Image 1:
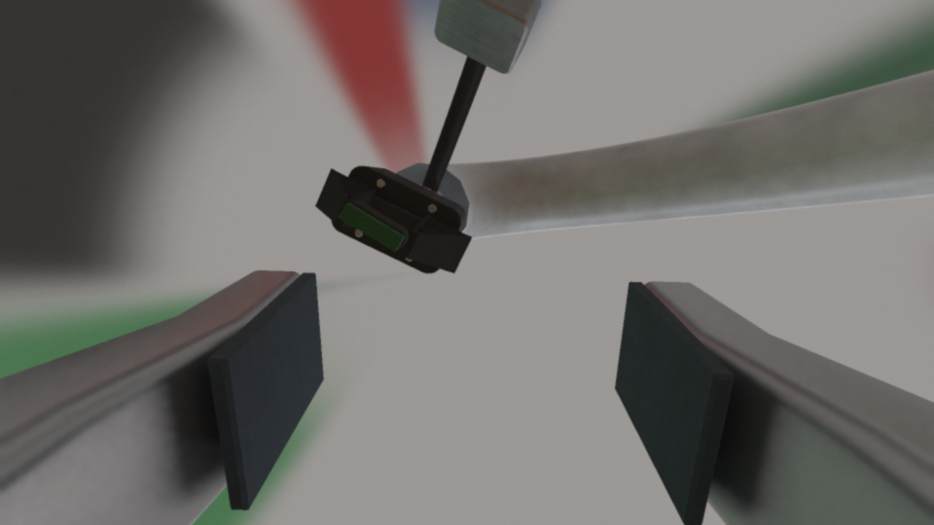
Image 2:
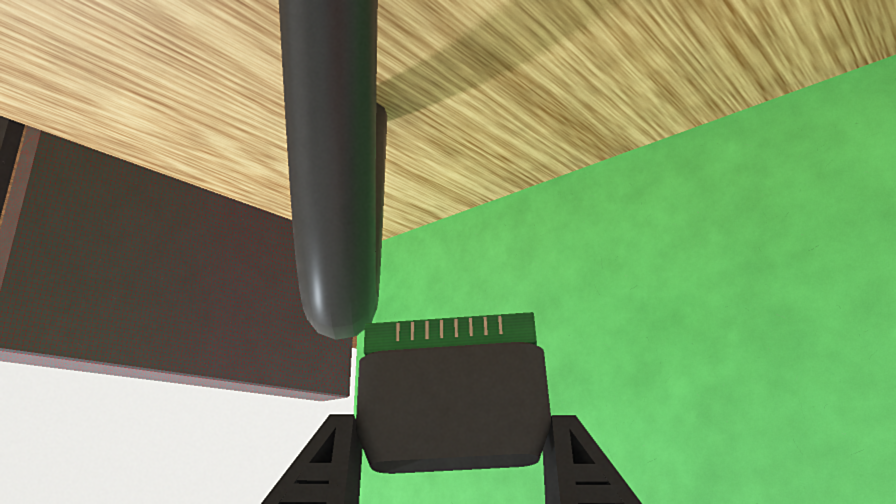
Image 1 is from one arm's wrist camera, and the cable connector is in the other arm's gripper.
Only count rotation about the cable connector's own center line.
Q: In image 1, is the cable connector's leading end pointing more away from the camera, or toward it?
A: toward
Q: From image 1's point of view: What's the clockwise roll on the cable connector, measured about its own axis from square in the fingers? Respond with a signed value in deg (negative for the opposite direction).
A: +6
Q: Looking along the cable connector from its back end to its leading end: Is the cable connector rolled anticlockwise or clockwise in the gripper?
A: anticlockwise
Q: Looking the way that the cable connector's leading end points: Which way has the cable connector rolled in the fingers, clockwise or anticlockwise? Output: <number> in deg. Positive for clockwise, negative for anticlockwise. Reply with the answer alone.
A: -6
